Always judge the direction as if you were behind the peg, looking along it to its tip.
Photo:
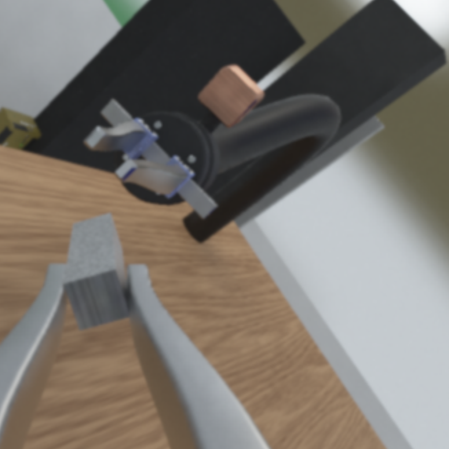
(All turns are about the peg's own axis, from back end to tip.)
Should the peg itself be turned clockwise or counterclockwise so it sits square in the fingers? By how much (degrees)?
17° clockwise
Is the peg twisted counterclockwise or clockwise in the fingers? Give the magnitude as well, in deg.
17° counterclockwise
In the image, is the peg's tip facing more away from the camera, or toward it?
Away
